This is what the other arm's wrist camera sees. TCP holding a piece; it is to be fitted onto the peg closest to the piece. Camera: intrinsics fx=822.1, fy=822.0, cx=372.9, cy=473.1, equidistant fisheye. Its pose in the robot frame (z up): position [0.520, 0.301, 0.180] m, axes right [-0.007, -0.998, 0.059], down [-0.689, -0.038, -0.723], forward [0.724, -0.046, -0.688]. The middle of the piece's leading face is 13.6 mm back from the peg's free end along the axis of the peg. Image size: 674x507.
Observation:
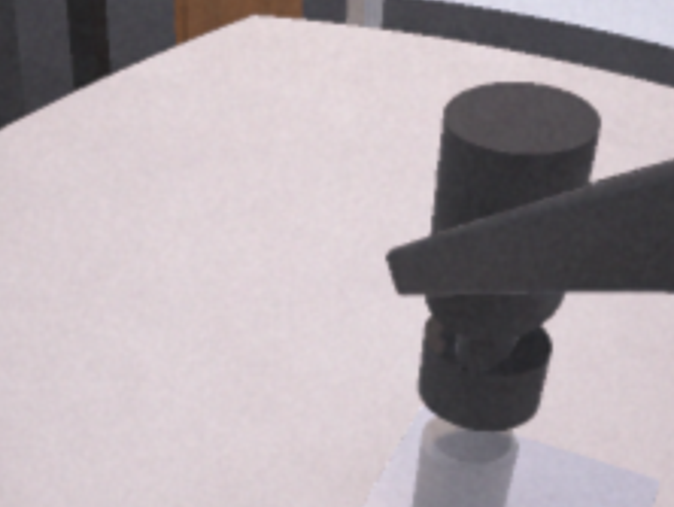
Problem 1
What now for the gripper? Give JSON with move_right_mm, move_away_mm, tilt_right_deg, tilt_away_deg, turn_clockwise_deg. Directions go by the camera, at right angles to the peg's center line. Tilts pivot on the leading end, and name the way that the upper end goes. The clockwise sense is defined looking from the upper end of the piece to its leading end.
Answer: {"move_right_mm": 0.0, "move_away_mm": 0.0, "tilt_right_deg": 0, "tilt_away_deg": 0, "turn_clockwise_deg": 0}
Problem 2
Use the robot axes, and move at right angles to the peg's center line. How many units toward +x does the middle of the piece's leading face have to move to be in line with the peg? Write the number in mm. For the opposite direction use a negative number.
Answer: 0.0
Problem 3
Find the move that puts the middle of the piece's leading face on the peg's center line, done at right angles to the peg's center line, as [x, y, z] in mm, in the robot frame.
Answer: [0.0, 0.0, 0.0]
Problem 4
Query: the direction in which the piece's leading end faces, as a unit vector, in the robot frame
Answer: [0.00, 0.00, -1.00]
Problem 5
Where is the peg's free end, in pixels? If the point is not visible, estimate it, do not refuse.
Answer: (471, 435)
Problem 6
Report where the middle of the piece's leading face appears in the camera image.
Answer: (478, 392)
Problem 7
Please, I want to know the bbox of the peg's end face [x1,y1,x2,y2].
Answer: [429, 408, 511, 463]
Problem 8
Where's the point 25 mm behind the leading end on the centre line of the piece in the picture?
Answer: (494, 303)
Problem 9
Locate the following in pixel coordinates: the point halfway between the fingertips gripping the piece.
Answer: (493, 236)
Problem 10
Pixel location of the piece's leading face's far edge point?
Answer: (485, 357)
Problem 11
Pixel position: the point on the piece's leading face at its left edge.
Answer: (418, 381)
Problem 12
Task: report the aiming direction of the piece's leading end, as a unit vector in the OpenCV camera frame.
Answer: [-0.06, 0.72, 0.69]
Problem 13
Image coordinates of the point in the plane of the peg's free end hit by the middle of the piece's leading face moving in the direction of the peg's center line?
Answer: (471, 435)
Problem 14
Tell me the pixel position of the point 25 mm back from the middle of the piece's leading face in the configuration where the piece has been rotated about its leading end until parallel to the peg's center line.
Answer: (494, 303)
